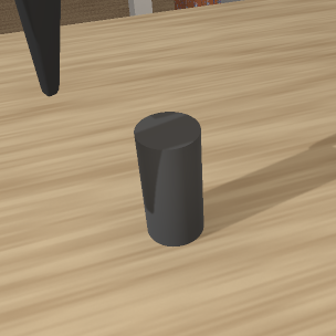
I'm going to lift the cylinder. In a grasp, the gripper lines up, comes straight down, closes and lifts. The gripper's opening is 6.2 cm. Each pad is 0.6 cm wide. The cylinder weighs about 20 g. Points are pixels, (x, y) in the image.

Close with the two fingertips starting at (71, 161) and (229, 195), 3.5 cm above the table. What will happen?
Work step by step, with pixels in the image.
Way in: clear.
The fingers overlap it by 1.4 cm from their tips.
They only catch its edge, so the first finger pushes it aside.
Answer: A finger catches its edge, and pushes it aside.
